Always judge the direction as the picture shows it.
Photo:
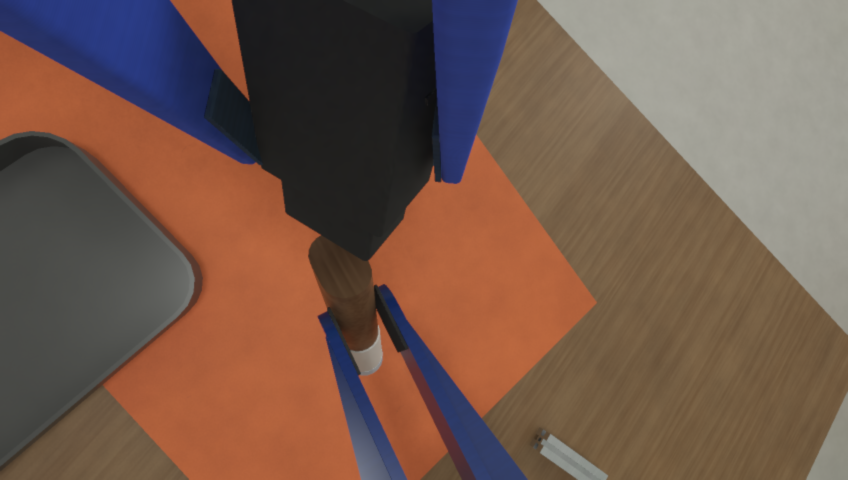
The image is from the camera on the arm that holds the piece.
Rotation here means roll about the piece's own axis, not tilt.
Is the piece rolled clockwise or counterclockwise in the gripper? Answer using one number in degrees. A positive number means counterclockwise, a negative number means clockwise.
-22.9
